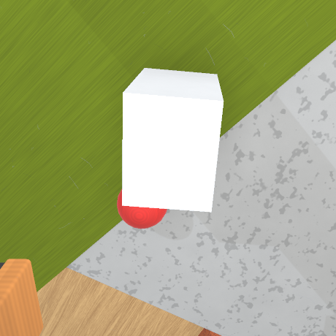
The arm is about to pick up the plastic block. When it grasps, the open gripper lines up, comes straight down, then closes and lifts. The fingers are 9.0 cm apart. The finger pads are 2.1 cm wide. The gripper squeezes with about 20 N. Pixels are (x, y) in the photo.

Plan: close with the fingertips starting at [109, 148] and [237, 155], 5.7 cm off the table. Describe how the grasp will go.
It's held firmly, and lifts cleanly.
